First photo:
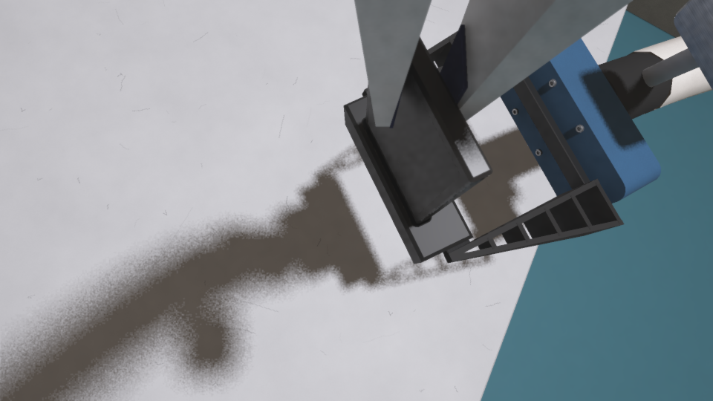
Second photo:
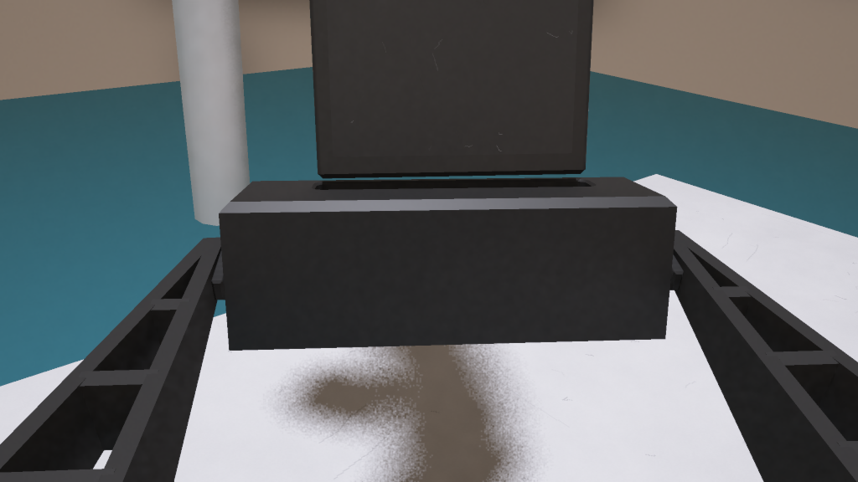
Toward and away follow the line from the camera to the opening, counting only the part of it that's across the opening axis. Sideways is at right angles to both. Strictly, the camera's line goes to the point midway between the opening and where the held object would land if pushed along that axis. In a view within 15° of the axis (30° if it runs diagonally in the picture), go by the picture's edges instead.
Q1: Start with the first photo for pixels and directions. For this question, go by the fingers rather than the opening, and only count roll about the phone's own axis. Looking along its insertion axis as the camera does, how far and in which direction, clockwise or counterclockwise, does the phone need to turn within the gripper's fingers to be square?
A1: It needs to turn 25° clockwise in the fingers.
